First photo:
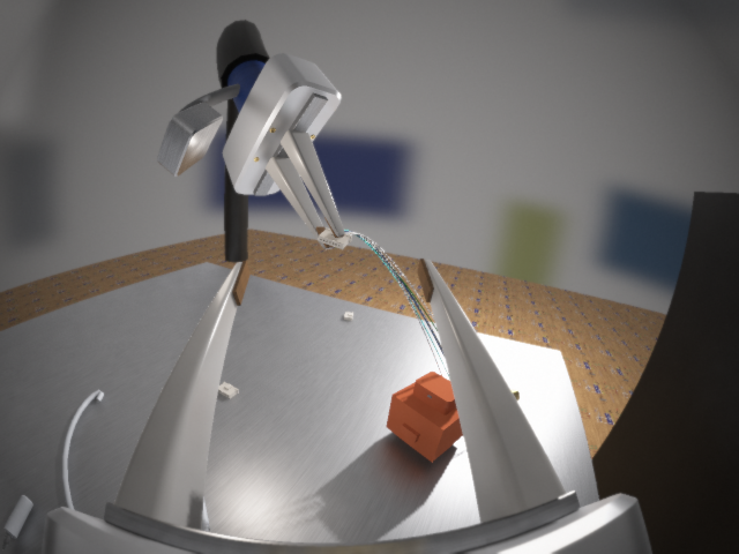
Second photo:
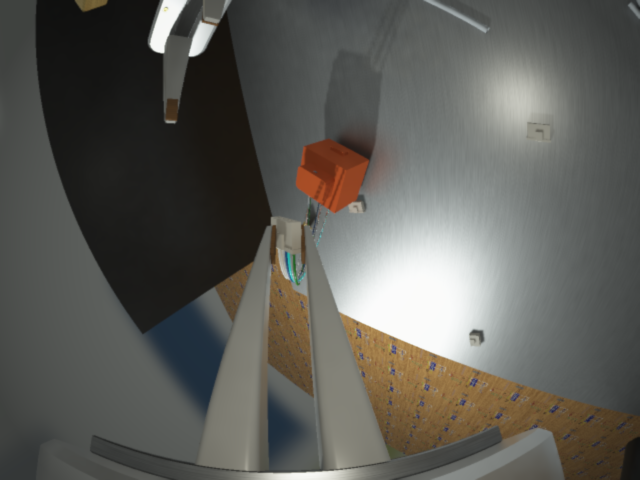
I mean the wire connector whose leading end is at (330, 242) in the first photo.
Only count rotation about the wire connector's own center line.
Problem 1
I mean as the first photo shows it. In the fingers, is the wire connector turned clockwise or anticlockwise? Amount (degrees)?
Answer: anticlockwise, 31°

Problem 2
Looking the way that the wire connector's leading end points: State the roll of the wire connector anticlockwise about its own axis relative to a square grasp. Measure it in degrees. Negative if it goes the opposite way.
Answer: -31
